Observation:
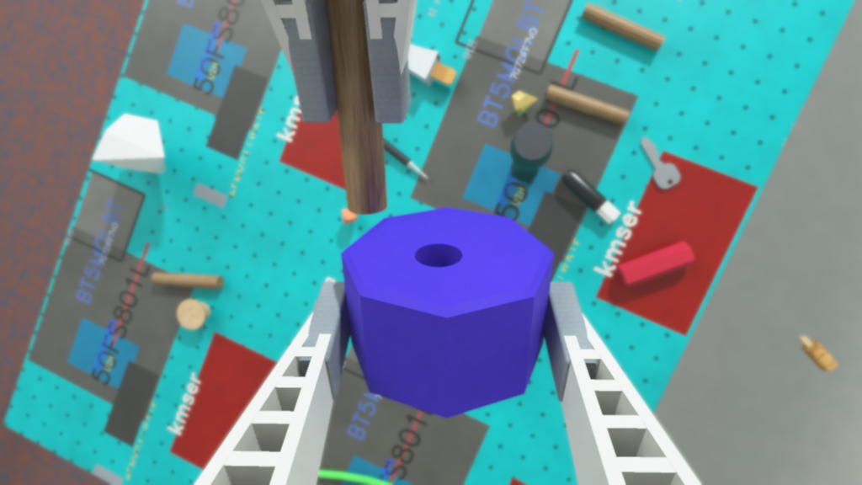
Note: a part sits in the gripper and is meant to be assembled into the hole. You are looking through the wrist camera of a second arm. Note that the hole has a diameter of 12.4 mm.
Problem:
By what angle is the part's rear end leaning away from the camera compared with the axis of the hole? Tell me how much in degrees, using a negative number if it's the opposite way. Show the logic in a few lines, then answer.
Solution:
If it were straight, the part would be seen about 67° from end-on
It's seen about 67° from end-on
Its rear end leans 67 - 67 = 0°
=> 0
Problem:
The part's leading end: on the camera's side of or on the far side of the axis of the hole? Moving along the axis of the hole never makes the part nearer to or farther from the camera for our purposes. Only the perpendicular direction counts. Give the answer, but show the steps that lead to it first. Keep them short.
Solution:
Tip at (367, 206), hole at (438, 254)
Gap along the axis ≈ 2.1 mm
Pushed straight in, it lands at (368, 212)
Its miss has a component of 45.0 px away from the camera
Scale that way ≈ 1.59 px/mm
Offset = 45.0 / 1.59 = 28.3 mm
=> far side
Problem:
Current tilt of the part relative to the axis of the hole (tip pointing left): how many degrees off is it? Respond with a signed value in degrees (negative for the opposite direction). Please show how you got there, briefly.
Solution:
Tip at (367, 206)
50 mm back along its center line: (353, 27)
If it were straight, that would be at (353, 27)
The difference has a component of 0.0 px left
At about 3.92 px/mm, that's 0.0 / 3.92 = 0.0 mm
Its rear end leans asin(0.0 / 50) = 0° that way
=> 0
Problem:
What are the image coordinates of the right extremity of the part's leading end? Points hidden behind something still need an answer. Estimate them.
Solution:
(387, 205)
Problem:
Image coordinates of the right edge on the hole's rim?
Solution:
(462, 253)
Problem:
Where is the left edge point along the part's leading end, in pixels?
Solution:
(347, 207)
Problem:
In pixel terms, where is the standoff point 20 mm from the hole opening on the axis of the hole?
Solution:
(437, 181)
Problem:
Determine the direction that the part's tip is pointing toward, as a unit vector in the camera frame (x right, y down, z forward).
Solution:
[0.01, 0.88, 0.47]
